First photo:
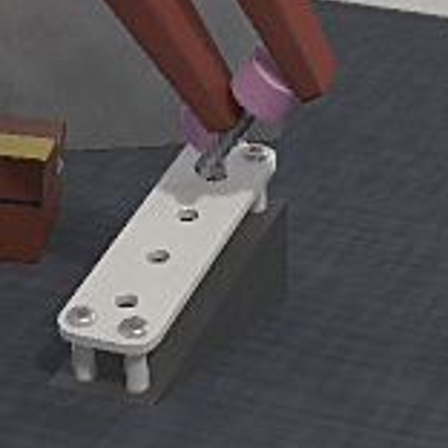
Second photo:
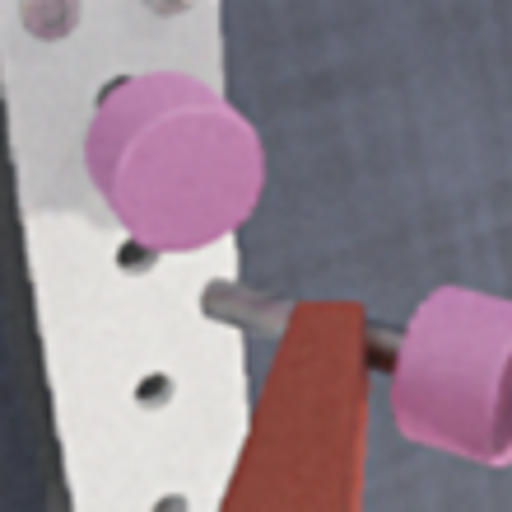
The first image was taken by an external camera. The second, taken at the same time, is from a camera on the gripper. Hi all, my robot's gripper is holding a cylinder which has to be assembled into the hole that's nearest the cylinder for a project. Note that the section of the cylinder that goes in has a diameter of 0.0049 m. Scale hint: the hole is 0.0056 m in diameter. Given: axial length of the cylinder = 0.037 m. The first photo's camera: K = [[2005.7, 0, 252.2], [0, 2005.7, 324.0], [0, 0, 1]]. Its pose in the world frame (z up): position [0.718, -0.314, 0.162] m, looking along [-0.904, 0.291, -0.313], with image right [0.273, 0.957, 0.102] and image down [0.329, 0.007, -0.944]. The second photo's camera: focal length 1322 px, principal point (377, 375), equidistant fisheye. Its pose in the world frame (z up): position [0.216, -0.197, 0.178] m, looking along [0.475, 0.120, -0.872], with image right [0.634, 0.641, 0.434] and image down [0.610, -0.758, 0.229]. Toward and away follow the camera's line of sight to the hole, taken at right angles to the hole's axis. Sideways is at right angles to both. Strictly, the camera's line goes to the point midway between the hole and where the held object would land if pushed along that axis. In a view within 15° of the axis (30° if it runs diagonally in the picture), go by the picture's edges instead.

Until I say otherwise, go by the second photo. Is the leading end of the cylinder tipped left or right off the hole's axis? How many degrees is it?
Left, 30°
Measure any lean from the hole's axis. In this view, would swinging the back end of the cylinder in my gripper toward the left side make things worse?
No
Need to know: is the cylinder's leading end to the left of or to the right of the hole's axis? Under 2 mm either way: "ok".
Right
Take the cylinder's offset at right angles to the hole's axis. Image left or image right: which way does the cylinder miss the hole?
Image right
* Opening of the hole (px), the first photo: (187, 214)
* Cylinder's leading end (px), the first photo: (201, 172)
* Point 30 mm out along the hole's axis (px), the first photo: (183, 107)
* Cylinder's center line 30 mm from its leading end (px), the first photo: (265, 89)
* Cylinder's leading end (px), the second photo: (207, 296)
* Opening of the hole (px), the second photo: (137, 255)
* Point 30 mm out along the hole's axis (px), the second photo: (236, 395)
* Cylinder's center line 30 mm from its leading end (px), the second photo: (455, 369)
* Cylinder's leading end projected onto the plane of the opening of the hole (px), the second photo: (167, 244)
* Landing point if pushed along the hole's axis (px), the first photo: (202, 216)
